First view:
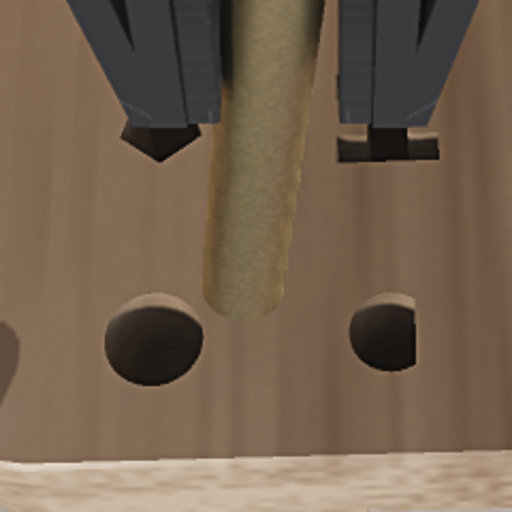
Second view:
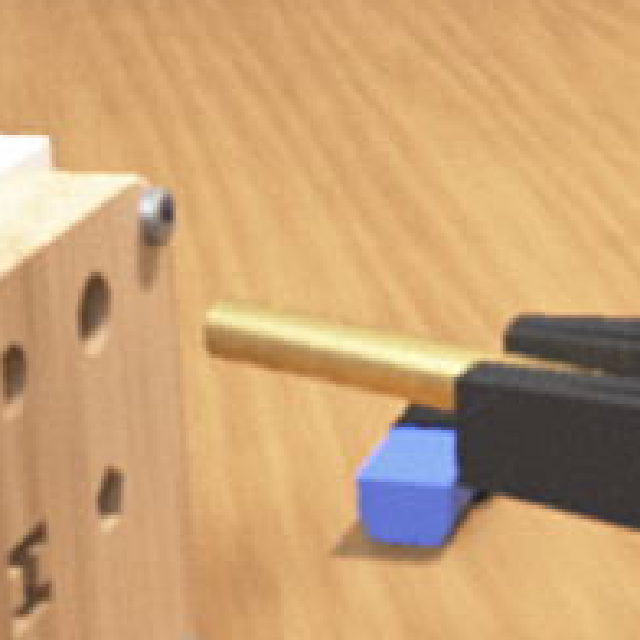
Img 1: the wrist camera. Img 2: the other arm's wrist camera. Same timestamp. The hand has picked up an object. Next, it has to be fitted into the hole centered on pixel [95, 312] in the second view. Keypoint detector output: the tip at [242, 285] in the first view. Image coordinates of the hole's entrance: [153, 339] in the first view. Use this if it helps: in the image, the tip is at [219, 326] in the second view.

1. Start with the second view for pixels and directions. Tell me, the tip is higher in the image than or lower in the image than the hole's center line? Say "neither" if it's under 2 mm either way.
neither
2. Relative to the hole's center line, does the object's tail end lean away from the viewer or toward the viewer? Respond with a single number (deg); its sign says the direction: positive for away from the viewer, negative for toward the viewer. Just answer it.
-6.9
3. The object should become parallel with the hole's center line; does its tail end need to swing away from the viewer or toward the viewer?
away
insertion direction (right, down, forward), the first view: [0.07, 0.43, 0.90]
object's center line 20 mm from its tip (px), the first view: [258, 138]
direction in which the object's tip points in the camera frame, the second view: [-0.86, -0.16, 0.48]
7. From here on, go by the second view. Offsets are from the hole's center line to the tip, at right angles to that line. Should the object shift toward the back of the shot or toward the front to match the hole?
Toward the back
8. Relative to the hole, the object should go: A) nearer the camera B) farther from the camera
B
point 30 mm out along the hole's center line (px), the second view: [381, 330]
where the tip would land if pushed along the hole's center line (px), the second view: [54, 315]
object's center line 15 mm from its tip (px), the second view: [361, 356]
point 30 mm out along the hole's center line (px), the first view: [87, 175]
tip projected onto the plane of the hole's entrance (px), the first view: [265, 368]
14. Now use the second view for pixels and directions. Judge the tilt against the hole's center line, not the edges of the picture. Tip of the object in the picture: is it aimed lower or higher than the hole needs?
higher
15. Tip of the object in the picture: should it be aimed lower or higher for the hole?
lower
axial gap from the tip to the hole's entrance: 17.1 mm
